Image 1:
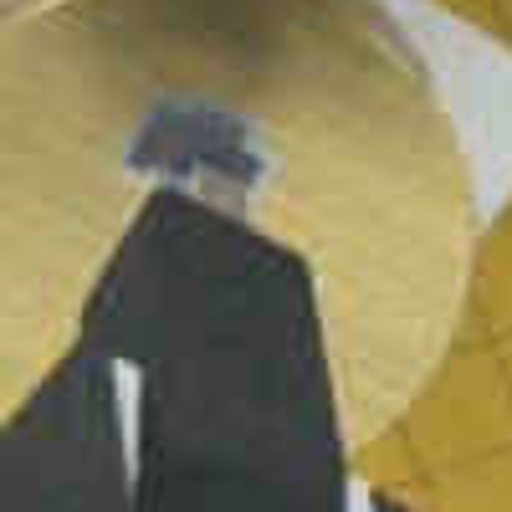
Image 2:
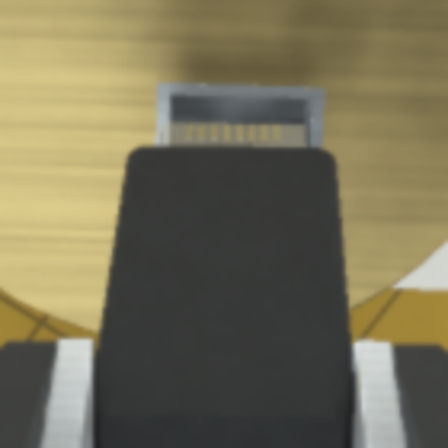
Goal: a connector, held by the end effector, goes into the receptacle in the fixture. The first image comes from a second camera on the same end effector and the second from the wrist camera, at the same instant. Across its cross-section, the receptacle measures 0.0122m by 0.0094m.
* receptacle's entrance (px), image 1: (196, 161)
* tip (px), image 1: (192, 220)
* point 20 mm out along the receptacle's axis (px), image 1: (197, 243)
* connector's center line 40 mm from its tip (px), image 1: (200, 431)
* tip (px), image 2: (233, 161)
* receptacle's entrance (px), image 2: (239, 136)
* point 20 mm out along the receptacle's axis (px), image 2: (238, 225)
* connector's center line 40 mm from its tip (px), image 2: (225, 389)
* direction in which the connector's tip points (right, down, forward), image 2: [0.02, -0.28, 0.96]
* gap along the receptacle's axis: 10.6 mm
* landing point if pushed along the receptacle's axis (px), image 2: (233, 117)
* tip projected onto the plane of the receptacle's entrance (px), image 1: (191, 178)
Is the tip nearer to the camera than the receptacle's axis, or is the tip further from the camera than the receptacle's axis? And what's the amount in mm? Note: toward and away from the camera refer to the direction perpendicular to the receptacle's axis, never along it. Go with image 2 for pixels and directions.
nearer, 1.8 mm
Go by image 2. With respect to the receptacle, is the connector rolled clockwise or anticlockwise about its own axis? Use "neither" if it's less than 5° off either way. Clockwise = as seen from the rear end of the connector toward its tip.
neither
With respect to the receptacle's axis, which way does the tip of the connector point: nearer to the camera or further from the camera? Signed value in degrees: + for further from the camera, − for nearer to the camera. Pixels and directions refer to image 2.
-1
